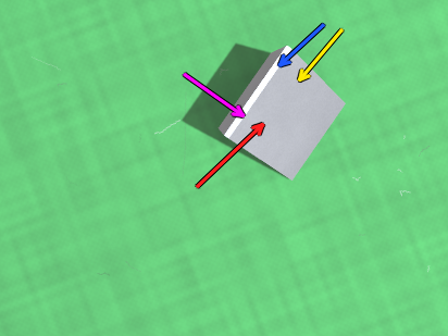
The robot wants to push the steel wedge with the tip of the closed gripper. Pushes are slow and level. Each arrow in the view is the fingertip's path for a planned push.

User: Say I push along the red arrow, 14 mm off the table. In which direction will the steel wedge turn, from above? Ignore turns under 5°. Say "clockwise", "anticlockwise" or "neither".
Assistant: neither
